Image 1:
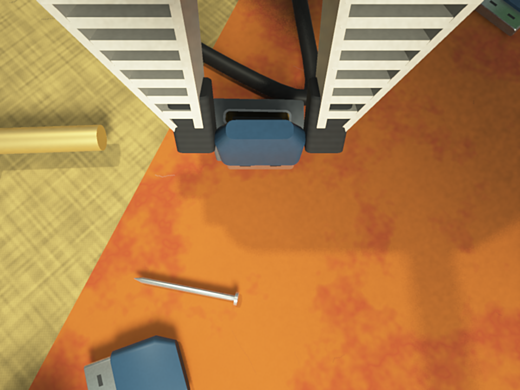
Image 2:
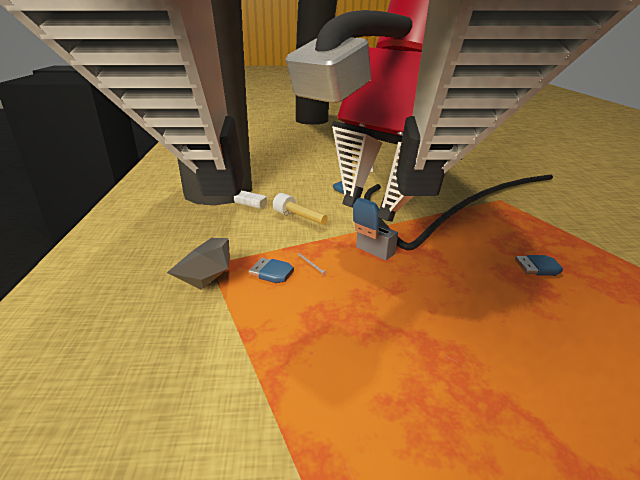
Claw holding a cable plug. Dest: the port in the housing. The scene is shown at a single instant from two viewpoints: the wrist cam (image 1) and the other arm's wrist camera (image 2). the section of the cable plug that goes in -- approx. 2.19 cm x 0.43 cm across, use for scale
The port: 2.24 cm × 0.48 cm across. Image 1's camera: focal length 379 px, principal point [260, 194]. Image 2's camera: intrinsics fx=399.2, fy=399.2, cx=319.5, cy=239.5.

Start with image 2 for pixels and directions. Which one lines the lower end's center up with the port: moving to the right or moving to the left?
right
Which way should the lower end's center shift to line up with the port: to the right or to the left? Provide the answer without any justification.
right
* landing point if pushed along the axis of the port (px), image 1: [260, 165]
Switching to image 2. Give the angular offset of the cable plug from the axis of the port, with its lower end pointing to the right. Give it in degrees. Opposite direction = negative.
4
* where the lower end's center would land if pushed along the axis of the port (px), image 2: [366, 236]
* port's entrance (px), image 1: [257, 117]
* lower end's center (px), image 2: [366, 233]
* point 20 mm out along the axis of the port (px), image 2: [379, 207]
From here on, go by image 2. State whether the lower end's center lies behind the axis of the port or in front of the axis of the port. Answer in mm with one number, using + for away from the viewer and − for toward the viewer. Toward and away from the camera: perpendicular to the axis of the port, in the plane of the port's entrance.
-15.9
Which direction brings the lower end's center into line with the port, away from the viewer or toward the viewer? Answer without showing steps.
away
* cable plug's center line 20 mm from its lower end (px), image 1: [260, 143]
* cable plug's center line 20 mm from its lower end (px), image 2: [366, 212]
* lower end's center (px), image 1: [260, 163]
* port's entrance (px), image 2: [377, 228]
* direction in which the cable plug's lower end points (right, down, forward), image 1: [0.01, 0.20, 0.98]
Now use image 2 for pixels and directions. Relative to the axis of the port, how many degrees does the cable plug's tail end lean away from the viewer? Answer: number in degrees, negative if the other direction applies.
-5
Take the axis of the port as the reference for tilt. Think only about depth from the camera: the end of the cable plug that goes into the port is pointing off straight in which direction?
Away from the camera
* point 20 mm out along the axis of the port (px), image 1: [256, 84]
